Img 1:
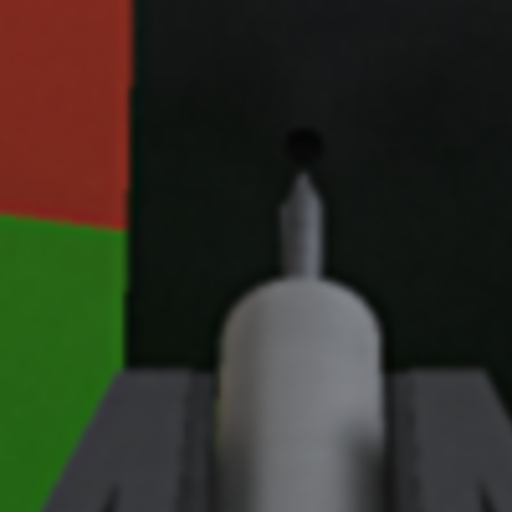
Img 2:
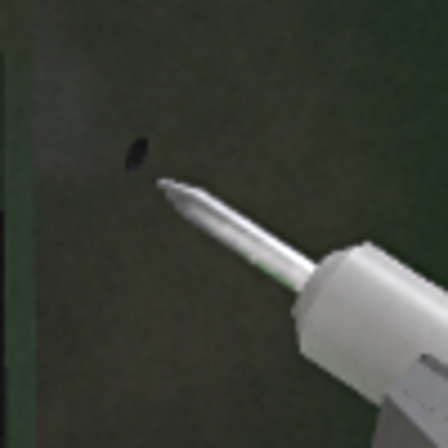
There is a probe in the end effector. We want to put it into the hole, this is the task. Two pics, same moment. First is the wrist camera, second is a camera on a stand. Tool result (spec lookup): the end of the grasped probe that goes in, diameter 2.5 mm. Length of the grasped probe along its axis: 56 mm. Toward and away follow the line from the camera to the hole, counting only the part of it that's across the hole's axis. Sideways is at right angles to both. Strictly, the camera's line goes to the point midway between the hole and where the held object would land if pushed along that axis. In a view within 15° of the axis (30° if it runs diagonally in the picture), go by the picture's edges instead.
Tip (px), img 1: [302, 177]
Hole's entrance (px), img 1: [303, 145]
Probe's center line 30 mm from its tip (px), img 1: [299, 501]
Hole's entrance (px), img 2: [136, 154]
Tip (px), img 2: [156, 179]
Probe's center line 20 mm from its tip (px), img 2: [364, 317]
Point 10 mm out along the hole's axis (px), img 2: [237, 208]
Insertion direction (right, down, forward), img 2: [-0.79, -0.33, 0.51]
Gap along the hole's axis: 2 mm
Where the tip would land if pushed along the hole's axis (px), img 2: [137, 169]
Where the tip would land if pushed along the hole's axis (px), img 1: [303, 165]
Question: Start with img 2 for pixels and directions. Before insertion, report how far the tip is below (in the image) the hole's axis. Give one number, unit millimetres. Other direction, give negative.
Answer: +1
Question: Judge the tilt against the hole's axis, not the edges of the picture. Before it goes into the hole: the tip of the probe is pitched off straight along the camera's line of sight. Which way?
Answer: Toward the lens
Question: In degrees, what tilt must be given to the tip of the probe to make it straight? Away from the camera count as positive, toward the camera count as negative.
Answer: +9°
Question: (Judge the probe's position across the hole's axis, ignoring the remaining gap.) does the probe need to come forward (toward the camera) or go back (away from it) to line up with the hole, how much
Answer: forward, 1 mm
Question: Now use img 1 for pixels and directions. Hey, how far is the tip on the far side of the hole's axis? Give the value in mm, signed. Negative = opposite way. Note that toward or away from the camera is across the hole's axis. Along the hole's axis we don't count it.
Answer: +1
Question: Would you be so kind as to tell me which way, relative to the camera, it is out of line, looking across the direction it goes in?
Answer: Away from the camera
